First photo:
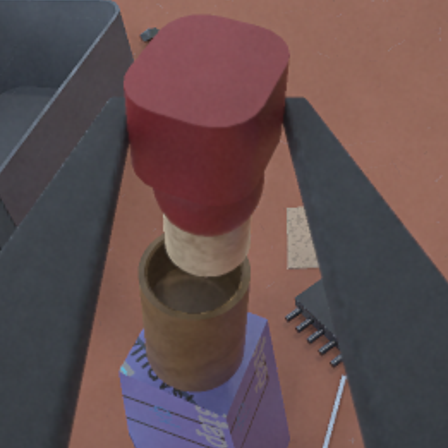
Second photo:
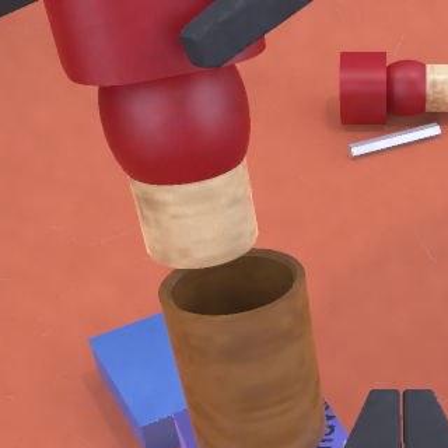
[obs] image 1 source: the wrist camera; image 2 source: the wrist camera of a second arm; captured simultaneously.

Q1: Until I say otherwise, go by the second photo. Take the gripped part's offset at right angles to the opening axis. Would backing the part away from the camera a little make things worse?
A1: Yes

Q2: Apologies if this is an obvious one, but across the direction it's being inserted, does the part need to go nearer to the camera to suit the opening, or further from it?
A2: nearer

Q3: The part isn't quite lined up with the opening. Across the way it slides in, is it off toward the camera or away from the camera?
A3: away

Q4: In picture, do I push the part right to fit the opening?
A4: Yes
